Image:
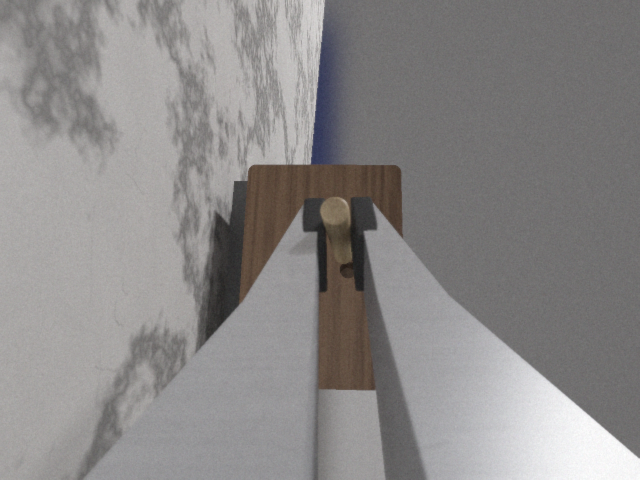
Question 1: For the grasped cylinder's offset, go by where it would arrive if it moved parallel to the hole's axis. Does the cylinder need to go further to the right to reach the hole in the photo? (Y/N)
Y
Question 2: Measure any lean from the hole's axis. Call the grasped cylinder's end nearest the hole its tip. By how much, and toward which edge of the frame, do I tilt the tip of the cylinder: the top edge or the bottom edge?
3° toward the bottom edge
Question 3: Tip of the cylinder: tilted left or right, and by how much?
Right by 2°
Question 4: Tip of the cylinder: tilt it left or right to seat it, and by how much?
Left by 2°
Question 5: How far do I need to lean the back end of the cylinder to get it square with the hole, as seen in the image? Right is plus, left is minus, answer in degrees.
2°
